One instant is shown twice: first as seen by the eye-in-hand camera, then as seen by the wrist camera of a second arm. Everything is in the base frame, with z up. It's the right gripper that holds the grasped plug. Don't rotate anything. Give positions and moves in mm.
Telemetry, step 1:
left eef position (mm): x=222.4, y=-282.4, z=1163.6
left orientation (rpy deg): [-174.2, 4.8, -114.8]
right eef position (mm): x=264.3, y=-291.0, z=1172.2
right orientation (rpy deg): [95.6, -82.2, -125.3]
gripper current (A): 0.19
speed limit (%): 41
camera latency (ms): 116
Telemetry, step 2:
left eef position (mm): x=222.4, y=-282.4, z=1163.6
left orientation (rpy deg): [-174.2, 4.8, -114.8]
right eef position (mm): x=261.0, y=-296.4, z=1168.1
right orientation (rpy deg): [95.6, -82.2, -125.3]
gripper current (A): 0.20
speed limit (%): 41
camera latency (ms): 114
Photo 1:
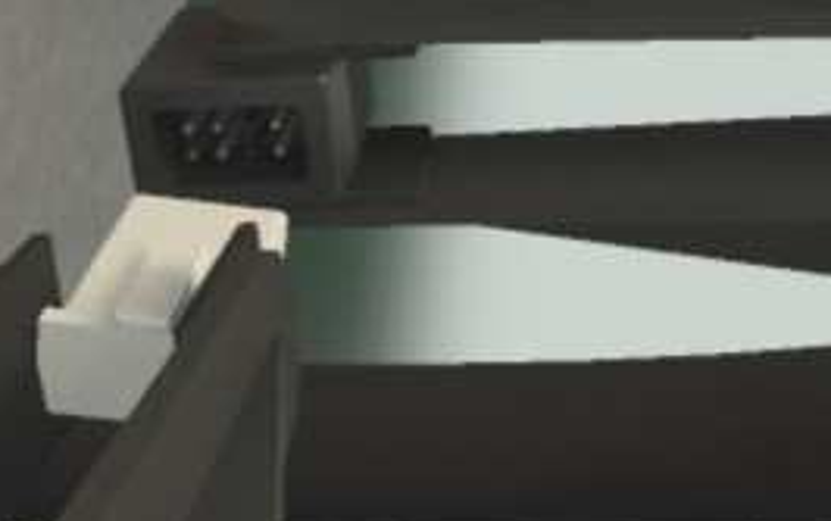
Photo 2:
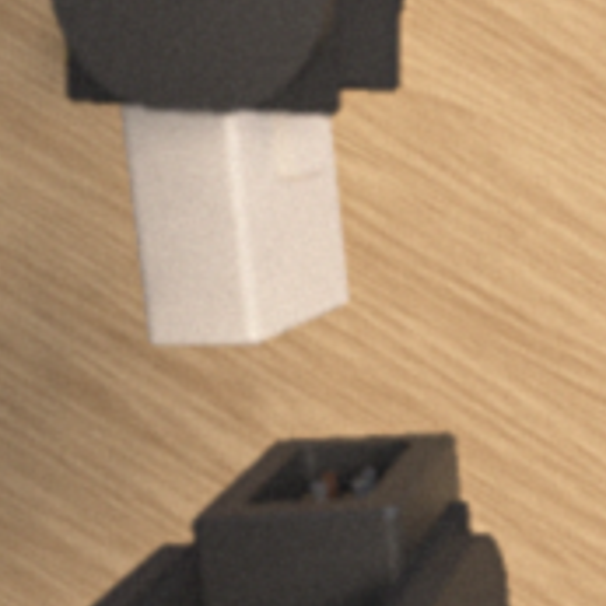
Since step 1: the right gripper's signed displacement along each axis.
x=-3.3, y=-5.4, z=-4.1
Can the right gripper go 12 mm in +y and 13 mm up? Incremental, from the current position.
x=0.0, y=12.0, z=13.0
